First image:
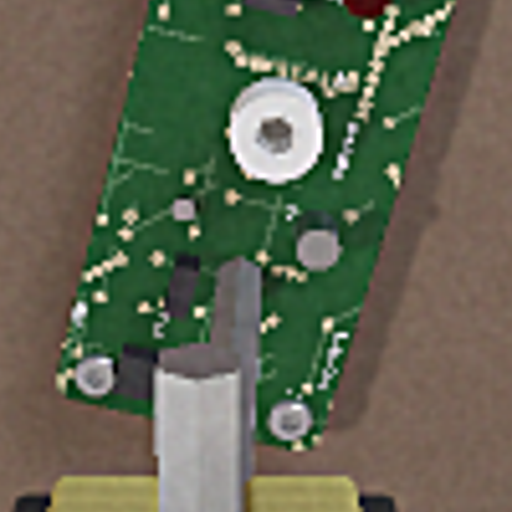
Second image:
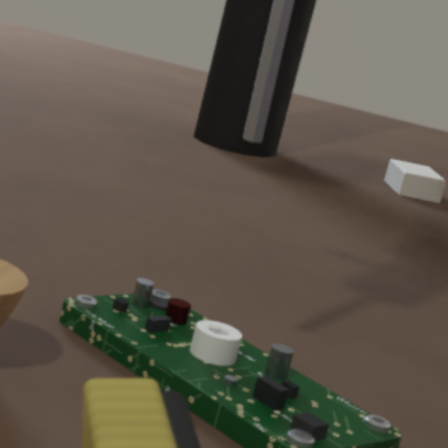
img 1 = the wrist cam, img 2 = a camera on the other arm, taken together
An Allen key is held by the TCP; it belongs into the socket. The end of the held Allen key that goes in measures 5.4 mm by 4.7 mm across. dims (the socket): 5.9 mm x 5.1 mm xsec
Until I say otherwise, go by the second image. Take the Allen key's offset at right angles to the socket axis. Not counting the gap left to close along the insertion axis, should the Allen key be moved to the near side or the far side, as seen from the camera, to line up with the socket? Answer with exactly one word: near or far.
far

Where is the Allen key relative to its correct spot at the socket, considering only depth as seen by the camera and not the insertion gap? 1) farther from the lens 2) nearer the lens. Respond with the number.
2

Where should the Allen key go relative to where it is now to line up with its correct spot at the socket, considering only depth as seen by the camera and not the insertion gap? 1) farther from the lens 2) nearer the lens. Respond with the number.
1

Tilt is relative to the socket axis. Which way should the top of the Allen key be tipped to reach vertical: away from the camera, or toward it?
away

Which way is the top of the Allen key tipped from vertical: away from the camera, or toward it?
toward

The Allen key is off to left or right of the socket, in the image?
Left
